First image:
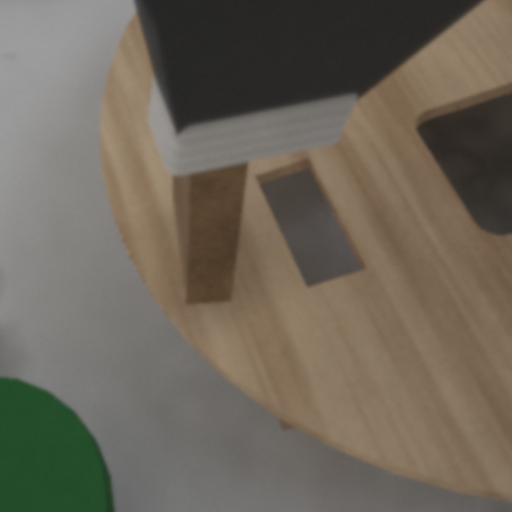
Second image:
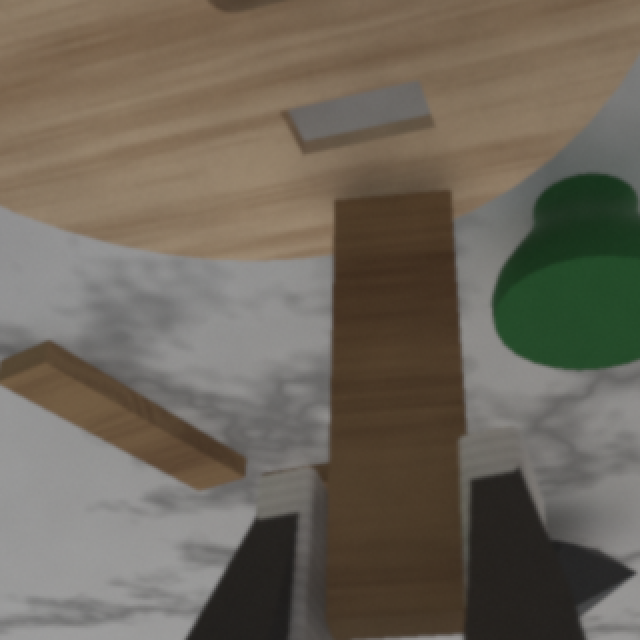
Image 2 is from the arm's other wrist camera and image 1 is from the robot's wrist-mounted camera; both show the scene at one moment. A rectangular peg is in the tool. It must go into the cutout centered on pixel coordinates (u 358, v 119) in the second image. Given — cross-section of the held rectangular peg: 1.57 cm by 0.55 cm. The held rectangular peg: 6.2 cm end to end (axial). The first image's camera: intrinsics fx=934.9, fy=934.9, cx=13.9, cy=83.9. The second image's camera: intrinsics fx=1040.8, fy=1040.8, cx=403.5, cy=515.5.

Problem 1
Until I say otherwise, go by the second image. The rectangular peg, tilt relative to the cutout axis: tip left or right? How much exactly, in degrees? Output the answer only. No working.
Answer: 2° left
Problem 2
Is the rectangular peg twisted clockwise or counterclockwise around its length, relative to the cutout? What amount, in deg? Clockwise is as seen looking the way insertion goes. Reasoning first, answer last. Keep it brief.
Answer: Across its tip, its midline runs from (337,215) to (452,205)
Matched to the cutout, that would run from (340,224) to (450,196)
So it's rolled about 12° clockwise
So: 12° clockwise
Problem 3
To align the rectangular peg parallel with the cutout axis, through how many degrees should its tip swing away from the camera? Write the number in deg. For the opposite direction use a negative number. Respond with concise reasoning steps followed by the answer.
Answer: Tip at (394,210)
50 mm back along its center line: (402,525)
If it were straight, that would be at (384,553)
The difference has a component of 24.1 px toward the camera
At about 3.43 px/mm, that's 24.1 / 3.43 = 7.0 mm
Its back end leans asin(7.0 / 50) = 8° that way, so its tip points away from the camera
So: -8
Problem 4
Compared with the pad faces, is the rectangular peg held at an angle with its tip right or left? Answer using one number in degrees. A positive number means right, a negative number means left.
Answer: 1
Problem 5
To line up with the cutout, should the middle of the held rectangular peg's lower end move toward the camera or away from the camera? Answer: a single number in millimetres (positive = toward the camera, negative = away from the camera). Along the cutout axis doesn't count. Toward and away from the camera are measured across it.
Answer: 13.6
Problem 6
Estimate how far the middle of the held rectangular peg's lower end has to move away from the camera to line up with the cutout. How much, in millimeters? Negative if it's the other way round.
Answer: -13.6
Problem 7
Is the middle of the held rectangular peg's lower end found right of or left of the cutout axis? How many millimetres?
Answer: 5.1 mm right
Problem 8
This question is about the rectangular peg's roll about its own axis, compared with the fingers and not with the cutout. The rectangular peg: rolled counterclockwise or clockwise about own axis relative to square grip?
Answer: Clockwise
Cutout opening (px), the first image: (308,219)
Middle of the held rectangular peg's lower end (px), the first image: (200,246)
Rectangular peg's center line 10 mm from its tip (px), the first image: (202,209)
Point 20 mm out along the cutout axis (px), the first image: (302,131)
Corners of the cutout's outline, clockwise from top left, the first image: (254,175), (308,158), (367,268), (307,287)
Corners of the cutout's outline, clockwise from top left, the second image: (279,111), (418,80), (436,127), (303,155)
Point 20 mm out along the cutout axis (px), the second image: (352,249)
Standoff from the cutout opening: 2.5 mm
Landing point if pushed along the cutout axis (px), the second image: (395,196)
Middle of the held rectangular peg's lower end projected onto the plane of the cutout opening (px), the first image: (202,255)
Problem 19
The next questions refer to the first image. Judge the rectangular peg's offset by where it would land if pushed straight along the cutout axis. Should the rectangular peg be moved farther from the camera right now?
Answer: Yes
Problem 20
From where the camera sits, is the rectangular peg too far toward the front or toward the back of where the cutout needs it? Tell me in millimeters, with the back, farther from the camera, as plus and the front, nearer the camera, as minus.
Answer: -3.6 mm
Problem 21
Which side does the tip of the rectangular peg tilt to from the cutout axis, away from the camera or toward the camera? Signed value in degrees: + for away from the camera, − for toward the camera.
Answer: 3
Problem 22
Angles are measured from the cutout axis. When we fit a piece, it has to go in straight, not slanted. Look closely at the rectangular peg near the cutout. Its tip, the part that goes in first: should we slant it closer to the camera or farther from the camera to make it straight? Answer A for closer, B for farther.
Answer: A
